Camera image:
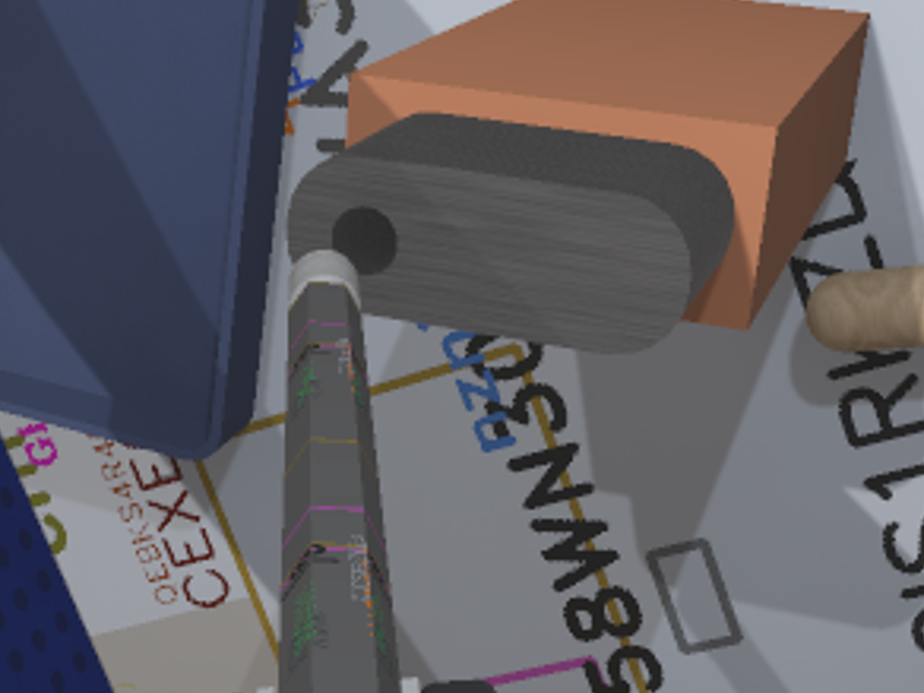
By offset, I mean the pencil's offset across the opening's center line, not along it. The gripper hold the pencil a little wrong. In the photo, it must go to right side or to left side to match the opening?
Right side
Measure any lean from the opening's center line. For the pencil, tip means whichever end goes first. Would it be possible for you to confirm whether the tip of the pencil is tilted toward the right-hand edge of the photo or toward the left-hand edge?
It is tilted toward the left-hand edge.
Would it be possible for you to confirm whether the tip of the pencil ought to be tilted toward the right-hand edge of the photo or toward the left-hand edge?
It ought to be tilted toward the right-hand edge.
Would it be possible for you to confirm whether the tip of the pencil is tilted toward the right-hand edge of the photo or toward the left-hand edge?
It is tilted toward the left-hand edge.
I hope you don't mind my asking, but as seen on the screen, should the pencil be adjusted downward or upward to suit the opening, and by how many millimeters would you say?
Upward, 2.3 mm
